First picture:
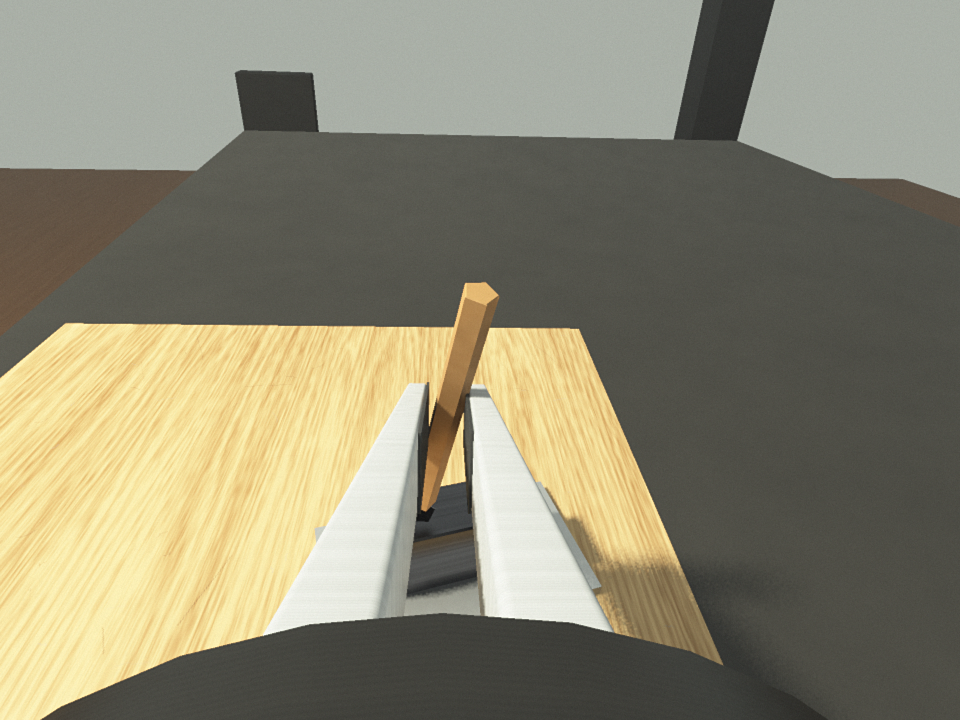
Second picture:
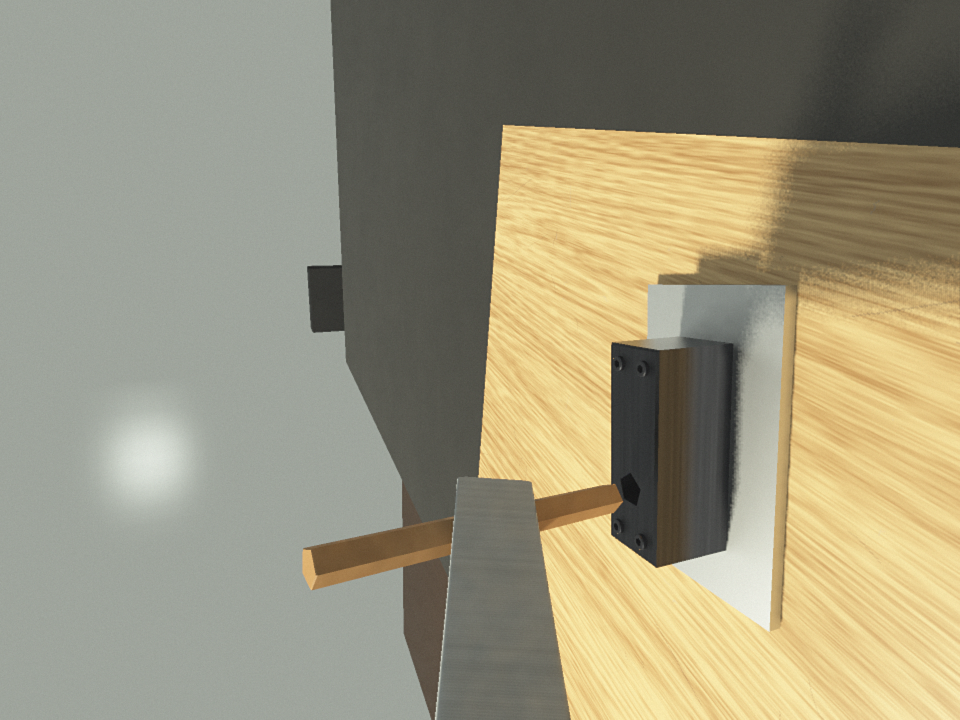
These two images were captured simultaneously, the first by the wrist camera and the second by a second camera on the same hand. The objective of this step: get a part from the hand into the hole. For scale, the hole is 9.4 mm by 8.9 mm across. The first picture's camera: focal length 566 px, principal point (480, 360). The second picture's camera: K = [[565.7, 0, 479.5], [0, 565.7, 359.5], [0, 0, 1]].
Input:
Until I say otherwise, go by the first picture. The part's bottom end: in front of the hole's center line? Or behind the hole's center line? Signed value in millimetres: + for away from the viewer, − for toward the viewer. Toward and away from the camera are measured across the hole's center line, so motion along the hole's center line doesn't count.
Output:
-2.8
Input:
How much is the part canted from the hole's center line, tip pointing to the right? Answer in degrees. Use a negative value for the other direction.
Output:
-9
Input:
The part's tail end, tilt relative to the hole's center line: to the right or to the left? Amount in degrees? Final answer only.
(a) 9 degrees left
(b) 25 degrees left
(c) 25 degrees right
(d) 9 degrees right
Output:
d
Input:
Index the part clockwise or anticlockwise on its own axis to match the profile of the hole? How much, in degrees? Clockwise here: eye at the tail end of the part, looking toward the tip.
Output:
16 degrees anticlockwise
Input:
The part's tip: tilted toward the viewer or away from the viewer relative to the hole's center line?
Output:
Away
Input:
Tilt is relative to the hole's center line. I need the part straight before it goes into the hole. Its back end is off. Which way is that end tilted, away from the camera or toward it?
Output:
Toward the camera.
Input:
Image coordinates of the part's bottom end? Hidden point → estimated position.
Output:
(422, 500)
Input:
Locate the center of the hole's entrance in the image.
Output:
(420, 511)
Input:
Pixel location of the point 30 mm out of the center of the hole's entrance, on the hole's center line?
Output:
(419, 440)
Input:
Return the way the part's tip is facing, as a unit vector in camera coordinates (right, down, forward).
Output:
[-0.22, 0.70, 0.68]
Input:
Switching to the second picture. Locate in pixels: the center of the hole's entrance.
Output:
(630, 489)
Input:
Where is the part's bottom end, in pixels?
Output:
(611, 497)
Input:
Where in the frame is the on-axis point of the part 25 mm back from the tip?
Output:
(543, 512)
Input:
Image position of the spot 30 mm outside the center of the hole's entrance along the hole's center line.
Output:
(535, 507)
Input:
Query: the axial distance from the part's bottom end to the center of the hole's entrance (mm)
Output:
8.1
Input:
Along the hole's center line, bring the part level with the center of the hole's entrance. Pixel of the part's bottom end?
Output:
(636, 492)
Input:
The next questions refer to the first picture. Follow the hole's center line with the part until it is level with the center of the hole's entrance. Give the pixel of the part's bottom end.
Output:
(422, 518)
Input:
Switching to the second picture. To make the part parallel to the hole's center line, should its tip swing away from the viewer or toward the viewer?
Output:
Toward
